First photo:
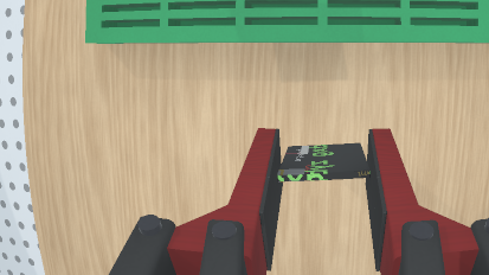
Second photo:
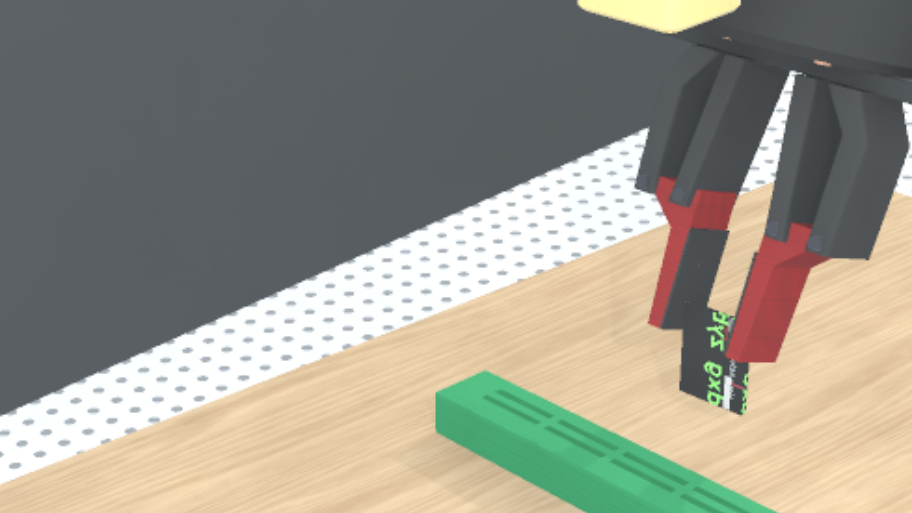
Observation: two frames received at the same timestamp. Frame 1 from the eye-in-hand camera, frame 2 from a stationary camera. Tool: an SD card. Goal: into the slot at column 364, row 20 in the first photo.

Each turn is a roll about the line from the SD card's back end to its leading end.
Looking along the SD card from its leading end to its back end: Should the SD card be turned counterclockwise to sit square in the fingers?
yes

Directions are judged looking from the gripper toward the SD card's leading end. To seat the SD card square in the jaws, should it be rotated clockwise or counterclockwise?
clockwise

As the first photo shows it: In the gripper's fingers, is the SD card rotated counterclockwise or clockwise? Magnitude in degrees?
3° counterclockwise
